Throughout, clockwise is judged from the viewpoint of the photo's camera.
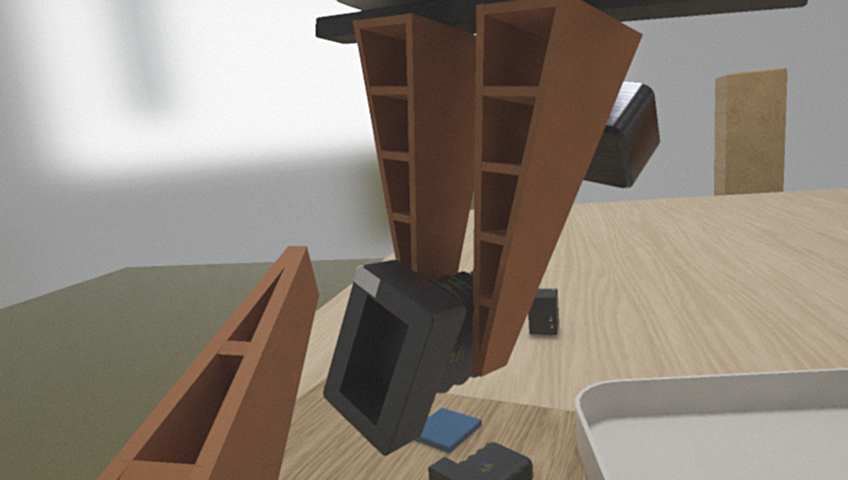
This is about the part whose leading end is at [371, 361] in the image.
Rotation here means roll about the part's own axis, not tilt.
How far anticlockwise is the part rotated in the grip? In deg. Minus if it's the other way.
-15.3

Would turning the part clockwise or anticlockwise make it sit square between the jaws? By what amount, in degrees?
15.3 degrees anticlockwise
